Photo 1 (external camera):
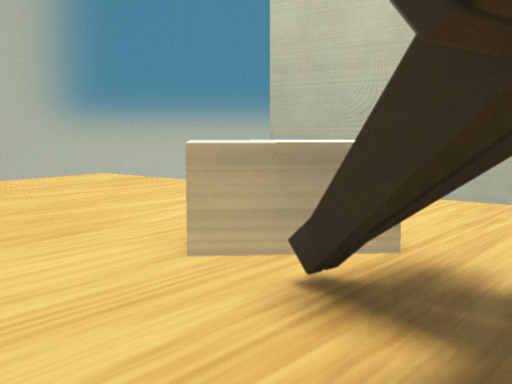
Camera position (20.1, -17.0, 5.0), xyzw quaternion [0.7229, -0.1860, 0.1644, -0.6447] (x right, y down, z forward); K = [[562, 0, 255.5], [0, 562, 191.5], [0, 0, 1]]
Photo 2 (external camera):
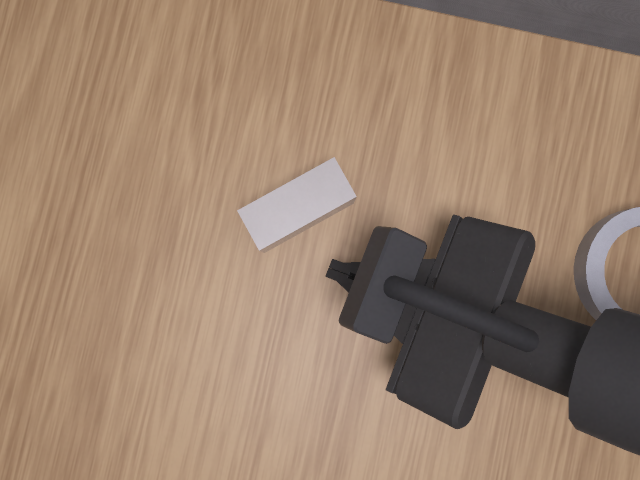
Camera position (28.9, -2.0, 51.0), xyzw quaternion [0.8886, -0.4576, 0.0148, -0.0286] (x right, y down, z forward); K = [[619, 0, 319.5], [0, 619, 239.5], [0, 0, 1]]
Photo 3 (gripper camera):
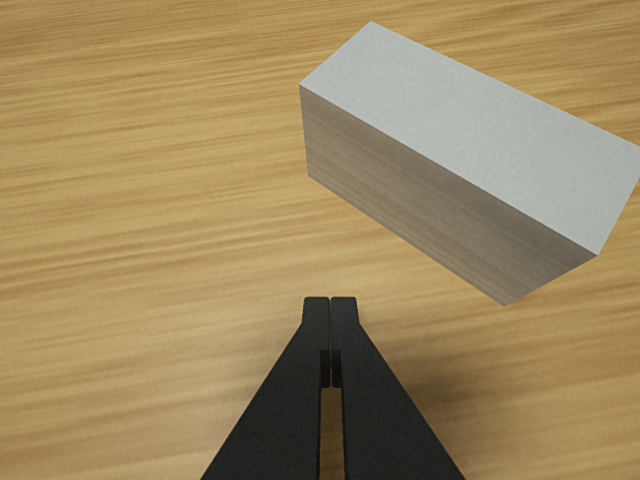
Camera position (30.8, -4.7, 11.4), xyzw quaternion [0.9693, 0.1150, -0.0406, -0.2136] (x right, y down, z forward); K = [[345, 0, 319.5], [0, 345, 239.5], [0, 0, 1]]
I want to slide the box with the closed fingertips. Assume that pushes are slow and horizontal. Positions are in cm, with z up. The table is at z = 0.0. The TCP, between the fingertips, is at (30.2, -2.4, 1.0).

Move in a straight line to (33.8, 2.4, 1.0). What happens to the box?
It slides, and turns counterclockwise by about 30° (seen from above).

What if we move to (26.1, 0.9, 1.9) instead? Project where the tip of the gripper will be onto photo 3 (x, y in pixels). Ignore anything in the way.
(232, 184)

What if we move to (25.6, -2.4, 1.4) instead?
(183, 276)

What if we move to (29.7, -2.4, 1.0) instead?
(313, 310)

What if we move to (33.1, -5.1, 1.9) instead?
(420, 448)

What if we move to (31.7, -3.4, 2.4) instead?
(377, 357)

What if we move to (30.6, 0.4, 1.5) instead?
(362, 230)
